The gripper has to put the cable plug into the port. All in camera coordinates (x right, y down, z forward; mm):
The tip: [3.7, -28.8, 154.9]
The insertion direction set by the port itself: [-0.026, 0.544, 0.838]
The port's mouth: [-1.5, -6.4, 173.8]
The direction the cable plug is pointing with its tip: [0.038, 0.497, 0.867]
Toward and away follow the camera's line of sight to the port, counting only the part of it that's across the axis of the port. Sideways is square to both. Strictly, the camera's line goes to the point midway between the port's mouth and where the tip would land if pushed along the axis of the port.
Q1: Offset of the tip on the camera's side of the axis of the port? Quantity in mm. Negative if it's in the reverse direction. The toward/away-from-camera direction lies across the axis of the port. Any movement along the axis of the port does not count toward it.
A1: -8.7
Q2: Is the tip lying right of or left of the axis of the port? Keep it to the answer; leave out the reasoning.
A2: right
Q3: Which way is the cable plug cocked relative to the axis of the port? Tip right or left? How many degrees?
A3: 3.5 degrees right
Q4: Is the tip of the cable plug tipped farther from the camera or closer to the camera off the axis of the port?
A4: farther
